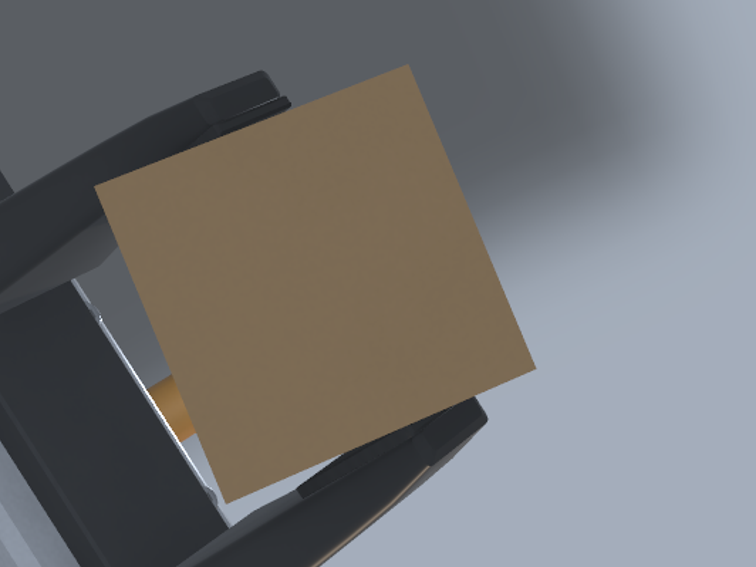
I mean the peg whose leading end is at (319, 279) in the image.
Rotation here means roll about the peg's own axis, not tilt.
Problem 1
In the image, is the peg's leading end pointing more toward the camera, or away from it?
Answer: Toward
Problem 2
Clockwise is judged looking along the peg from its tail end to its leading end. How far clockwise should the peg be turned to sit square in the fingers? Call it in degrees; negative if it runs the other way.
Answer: 10
